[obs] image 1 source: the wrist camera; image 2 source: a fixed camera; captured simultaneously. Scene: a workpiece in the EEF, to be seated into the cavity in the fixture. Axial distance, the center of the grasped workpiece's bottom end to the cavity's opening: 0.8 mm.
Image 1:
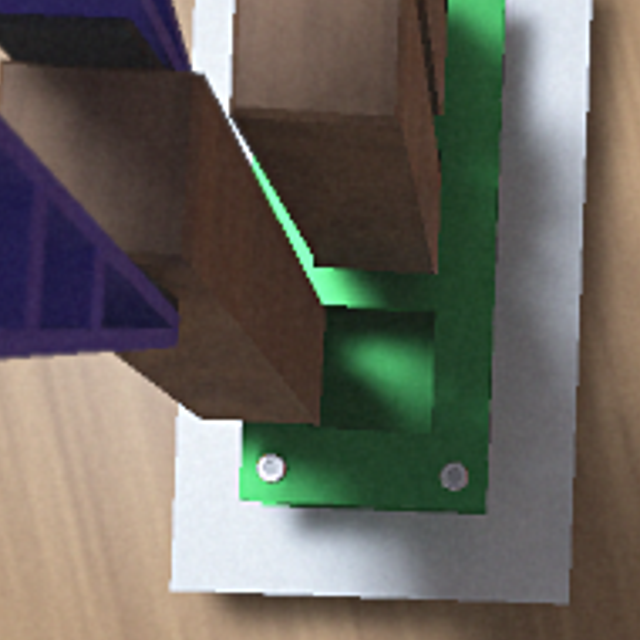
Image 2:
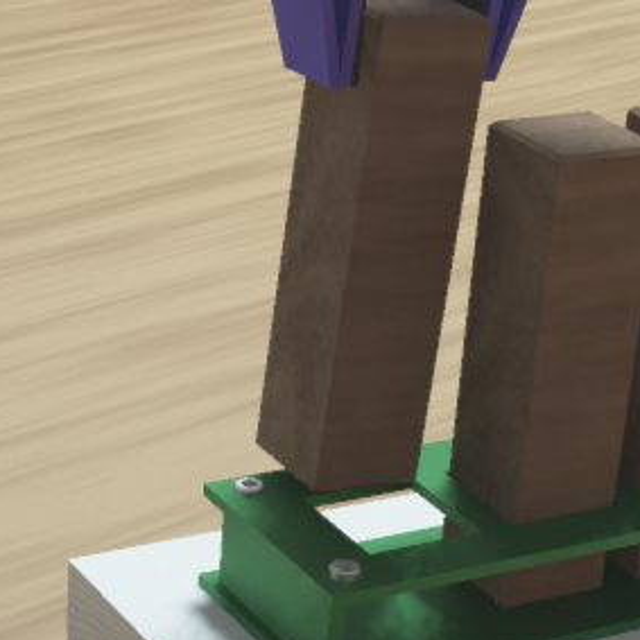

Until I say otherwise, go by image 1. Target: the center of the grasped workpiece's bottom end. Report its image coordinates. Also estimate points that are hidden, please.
[264, 364]

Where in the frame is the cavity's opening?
[371, 368]

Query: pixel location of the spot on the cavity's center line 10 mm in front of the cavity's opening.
[364, 357]

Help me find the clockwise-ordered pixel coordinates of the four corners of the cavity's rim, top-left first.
[311, 303], [435, 310], [431, 433], [306, 427]

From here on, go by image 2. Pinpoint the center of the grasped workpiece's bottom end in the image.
[334, 465]

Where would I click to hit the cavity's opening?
[392, 514]

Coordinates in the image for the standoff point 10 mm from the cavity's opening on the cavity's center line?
[397, 459]

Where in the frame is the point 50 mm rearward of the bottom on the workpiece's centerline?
[378, 179]

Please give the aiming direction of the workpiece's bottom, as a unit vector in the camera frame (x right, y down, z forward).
[-0.13, 0.90, 0.42]

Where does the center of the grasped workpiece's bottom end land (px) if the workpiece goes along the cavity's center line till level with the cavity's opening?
[334, 470]

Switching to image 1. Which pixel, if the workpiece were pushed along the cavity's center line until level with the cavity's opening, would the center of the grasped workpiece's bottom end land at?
[265, 365]

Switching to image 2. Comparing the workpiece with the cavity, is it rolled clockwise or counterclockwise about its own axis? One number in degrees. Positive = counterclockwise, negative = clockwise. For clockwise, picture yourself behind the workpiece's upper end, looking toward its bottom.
0.0

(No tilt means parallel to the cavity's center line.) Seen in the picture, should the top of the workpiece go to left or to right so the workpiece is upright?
left

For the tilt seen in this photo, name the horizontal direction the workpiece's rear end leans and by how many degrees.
Right, 3.4°

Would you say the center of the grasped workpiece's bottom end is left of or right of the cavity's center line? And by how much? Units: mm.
left, 10.2 mm

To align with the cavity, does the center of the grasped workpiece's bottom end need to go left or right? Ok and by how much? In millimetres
right, 10.2 mm

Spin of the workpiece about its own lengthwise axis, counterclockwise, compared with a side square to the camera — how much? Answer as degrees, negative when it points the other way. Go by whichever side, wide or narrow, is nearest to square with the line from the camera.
34.1

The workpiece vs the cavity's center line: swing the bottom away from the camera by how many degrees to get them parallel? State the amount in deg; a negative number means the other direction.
2.4

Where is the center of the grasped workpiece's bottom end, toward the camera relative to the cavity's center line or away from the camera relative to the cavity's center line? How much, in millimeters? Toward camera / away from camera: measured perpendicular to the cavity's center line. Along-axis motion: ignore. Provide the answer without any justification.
away, 14.8 mm

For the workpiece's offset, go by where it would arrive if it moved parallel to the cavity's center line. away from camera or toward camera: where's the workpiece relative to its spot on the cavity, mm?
away from camera, 14.8 mm
